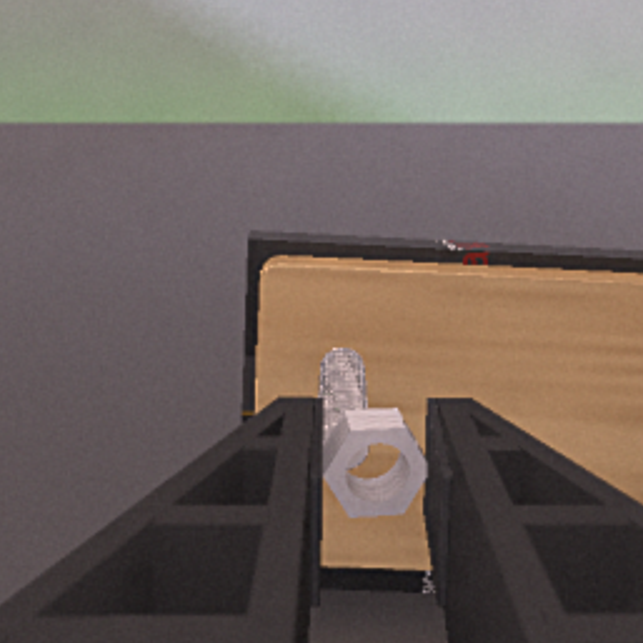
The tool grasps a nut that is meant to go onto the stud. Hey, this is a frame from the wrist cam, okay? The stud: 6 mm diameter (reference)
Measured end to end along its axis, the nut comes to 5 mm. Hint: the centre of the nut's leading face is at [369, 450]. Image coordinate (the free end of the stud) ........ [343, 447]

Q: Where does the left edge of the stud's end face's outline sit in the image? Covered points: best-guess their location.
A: [316, 448]

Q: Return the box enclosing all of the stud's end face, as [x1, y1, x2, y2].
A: [317, 422, 369, 471]

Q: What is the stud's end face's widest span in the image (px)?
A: 52 px

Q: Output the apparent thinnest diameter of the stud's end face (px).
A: 48 px

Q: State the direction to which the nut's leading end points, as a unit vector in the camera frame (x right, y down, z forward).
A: [-0.16, -0.24, 0.96]

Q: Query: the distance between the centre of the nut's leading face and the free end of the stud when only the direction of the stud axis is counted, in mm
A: 4 mm

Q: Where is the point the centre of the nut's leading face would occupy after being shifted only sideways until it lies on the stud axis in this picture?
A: [343, 465]

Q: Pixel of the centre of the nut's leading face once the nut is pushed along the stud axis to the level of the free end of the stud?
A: [368, 432]

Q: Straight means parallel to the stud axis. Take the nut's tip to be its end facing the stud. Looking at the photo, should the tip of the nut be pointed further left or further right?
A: It should be pointed further right.

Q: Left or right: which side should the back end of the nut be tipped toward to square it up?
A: Left

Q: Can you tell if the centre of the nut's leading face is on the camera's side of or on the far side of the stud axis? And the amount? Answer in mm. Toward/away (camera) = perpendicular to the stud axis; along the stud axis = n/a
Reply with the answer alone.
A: camera's side, 2 mm
